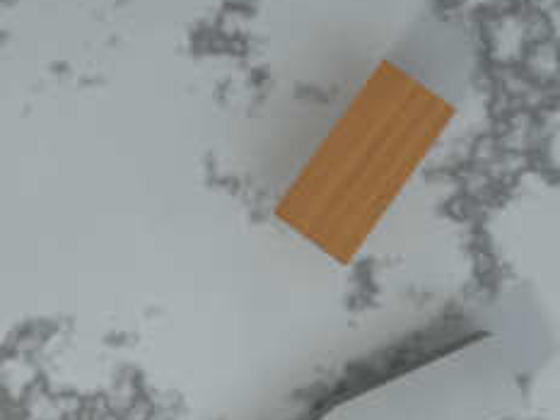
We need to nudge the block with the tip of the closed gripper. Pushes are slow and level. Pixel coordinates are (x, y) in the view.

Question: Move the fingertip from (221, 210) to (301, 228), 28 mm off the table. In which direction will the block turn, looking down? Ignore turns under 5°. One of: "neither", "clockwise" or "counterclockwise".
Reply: counterclockwise
